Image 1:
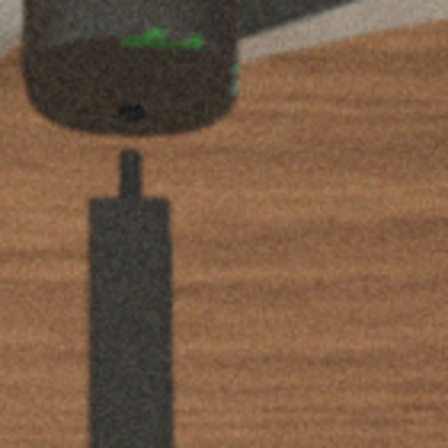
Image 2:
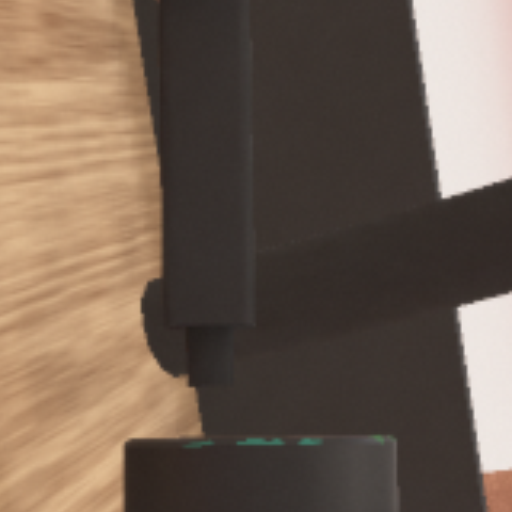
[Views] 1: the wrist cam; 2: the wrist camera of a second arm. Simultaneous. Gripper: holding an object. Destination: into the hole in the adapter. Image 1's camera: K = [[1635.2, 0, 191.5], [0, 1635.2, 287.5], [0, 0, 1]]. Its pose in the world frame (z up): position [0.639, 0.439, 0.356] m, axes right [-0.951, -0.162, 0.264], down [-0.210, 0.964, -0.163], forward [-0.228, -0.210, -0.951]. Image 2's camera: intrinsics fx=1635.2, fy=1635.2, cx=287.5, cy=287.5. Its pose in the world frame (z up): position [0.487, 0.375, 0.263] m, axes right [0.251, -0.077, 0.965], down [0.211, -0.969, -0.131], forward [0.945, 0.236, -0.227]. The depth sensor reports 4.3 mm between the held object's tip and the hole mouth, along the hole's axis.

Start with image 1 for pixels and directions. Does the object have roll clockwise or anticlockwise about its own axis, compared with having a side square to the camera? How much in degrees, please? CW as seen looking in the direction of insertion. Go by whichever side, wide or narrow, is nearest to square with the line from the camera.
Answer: Unclear from this view: probably between 5° clockwise and 27° anticlockwise. A closer look or another angle would help.
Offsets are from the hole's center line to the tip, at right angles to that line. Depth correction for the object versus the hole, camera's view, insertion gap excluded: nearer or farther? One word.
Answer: farther
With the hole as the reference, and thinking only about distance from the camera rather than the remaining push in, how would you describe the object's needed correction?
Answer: Further from the camera
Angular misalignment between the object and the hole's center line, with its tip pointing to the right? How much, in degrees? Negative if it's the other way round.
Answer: -1
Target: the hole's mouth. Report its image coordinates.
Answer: [131, 113]
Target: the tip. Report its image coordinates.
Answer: [130, 155]
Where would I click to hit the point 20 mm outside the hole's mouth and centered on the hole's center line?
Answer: [128, 339]
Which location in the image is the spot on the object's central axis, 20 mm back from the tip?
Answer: [131, 387]
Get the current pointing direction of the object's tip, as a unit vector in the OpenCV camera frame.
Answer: [-0.01, -0.96, 0.27]
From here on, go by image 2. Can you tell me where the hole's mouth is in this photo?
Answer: [198, 438]
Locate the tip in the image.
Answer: [210, 386]
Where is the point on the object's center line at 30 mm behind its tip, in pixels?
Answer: [205, 28]
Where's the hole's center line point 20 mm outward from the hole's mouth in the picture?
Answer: [196, 197]
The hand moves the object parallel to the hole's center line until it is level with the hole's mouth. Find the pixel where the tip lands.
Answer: [211, 438]
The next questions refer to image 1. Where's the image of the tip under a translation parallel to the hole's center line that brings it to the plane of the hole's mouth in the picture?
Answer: [131, 108]
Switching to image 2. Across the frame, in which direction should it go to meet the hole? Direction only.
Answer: left
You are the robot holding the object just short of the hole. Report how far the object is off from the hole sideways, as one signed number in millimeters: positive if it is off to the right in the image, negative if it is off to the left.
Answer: +1.1 mm
